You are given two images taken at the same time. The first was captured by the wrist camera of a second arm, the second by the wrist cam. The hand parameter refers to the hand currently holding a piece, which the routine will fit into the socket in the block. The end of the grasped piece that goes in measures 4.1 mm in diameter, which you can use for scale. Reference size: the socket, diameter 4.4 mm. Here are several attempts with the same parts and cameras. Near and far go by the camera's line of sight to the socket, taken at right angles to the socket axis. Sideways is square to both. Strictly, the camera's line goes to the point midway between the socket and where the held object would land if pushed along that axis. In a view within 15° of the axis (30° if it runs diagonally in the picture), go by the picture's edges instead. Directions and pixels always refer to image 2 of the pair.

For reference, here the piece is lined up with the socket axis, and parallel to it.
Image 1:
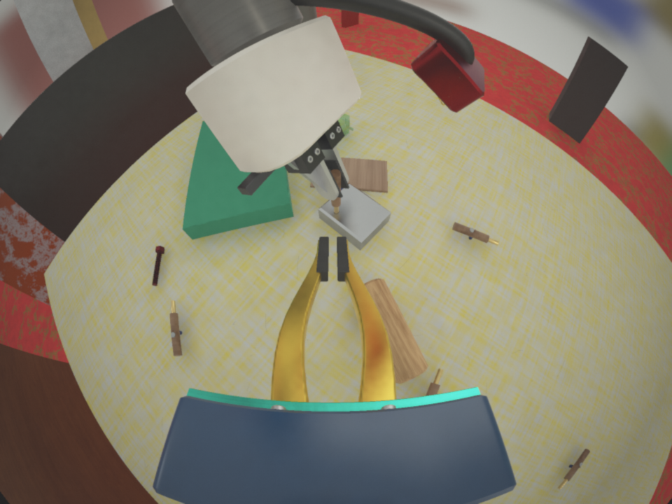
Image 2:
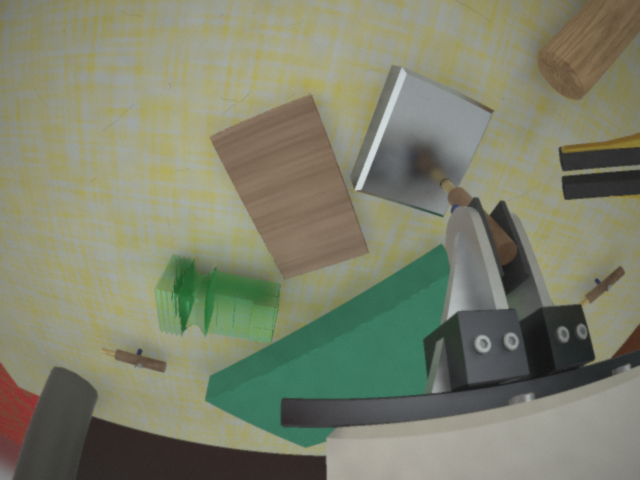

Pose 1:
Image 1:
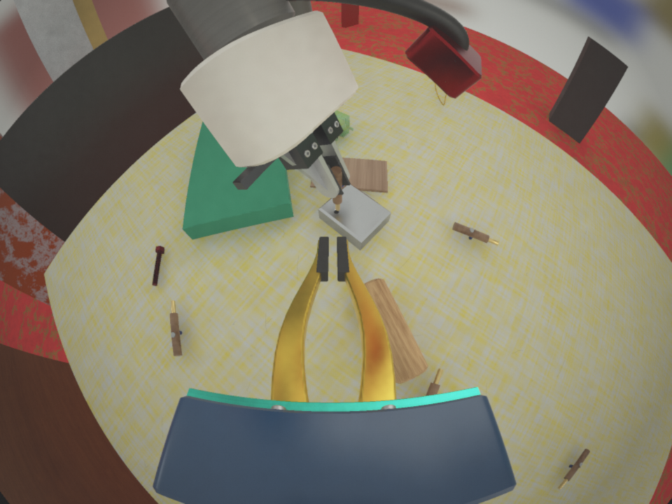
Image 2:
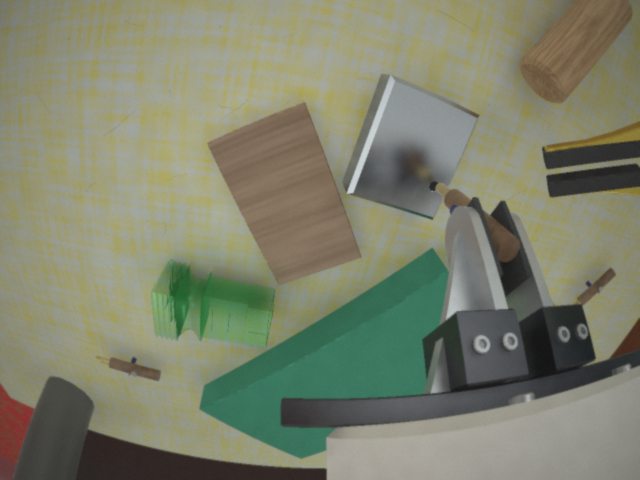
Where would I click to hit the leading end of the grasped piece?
(440, 187)

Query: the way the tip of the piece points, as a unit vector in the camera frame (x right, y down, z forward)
[-0.10, -0.49, 0.87]

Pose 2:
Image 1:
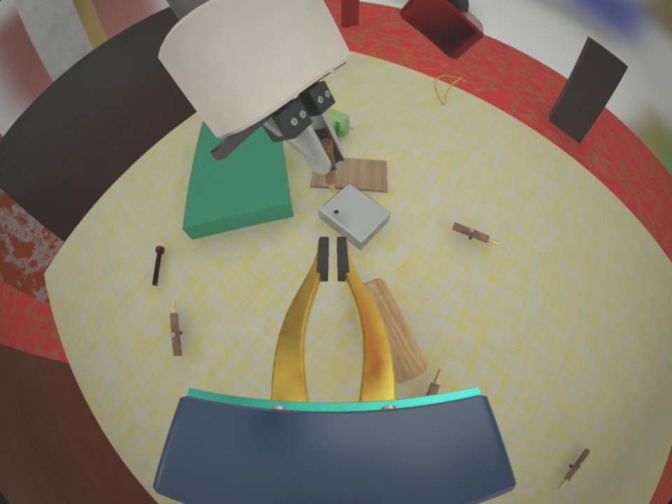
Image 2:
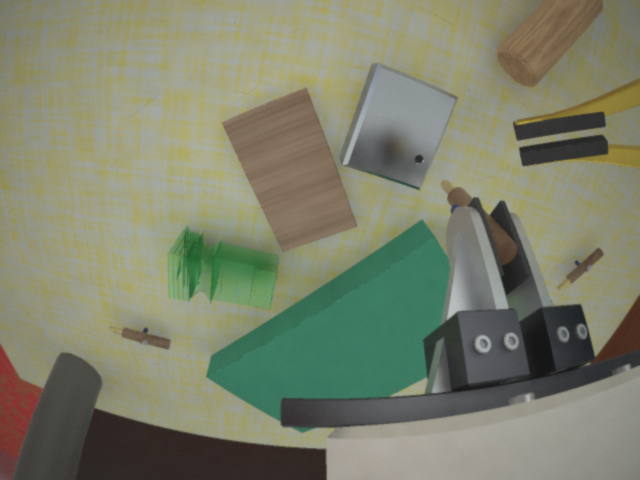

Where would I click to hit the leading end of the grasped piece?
(444, 184)

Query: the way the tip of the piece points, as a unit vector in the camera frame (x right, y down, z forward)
[-0.04, -0.54, 0.84]
